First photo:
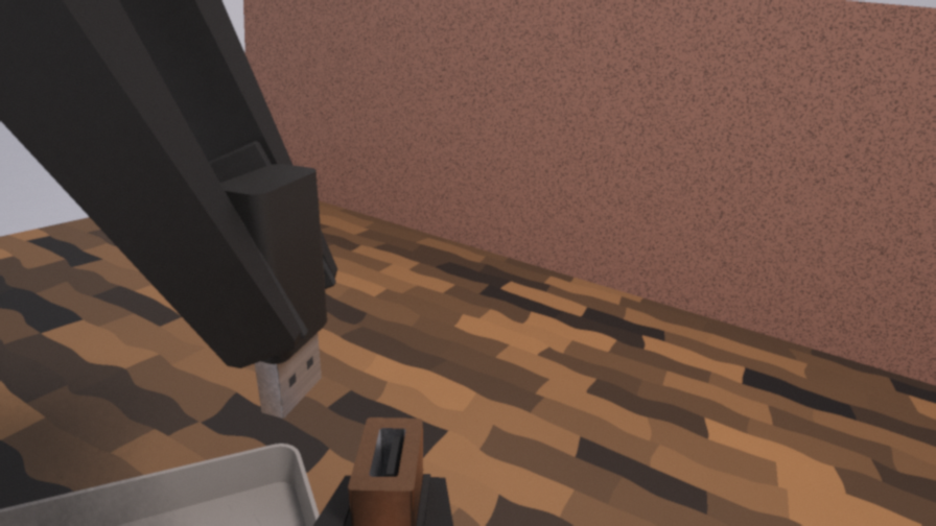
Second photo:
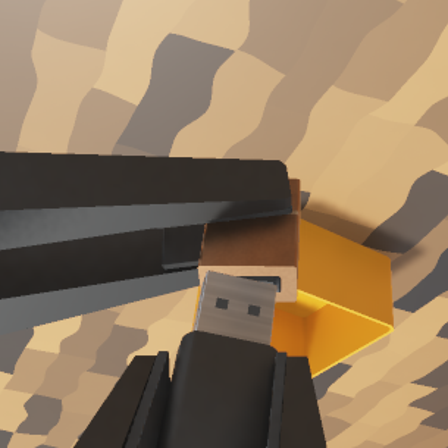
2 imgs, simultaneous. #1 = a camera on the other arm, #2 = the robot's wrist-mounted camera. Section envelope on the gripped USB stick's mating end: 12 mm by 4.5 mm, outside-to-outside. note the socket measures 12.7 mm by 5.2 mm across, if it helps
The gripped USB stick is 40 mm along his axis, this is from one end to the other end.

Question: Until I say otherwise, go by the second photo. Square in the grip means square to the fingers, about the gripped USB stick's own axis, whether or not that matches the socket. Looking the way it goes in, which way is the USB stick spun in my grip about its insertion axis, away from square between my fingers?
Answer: Clockwise

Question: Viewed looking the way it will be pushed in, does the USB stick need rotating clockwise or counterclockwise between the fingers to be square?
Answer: counterclockwise

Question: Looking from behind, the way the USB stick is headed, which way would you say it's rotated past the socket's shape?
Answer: Clockwise.

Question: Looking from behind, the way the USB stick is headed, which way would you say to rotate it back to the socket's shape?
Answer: Counterclockwise.

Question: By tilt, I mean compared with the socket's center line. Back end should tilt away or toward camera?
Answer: toward

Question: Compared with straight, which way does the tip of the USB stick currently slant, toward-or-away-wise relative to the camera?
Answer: Toward the camera

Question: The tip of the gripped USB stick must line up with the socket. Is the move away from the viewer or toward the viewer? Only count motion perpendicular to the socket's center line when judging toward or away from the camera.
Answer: Away

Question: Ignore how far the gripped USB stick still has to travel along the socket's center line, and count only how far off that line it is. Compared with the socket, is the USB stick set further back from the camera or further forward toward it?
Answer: Further forward

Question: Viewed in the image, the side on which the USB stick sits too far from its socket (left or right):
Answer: Left

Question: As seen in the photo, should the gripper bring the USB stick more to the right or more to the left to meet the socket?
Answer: It should bring it more to the right.

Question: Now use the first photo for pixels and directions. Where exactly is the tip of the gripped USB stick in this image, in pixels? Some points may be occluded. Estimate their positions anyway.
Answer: [293, 394]

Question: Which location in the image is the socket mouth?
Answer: [388, 451]

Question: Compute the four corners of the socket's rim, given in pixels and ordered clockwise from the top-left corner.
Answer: [380, 427], [406, 428], [398, 477], [368, 476]

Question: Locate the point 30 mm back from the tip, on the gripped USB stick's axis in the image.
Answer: [275, 239]

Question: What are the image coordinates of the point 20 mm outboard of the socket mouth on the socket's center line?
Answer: [384, 359]

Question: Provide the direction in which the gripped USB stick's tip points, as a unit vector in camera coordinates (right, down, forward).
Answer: [-0.05, 0.90, 0.42]

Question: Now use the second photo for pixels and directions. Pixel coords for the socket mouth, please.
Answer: [248, 284]

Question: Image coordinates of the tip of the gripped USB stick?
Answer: [239, 284]

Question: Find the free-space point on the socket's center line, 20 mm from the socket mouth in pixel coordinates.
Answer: [238, 381]

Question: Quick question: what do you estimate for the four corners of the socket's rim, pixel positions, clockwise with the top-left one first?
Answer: [214, 275], [280, 276], [281, 292], [216, 291]

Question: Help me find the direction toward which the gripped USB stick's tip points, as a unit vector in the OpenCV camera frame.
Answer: [0.03, -0.64, 0.77]

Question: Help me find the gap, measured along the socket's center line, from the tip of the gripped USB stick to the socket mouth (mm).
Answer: 12.1 mm

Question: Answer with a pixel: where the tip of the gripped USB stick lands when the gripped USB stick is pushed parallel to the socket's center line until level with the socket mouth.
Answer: [246, 228]

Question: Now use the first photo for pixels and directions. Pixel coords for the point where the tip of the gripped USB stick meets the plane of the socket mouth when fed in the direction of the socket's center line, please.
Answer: [299, 448]

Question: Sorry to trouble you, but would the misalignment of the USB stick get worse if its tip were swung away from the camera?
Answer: Yes

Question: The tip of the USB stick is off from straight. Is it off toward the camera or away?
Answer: away
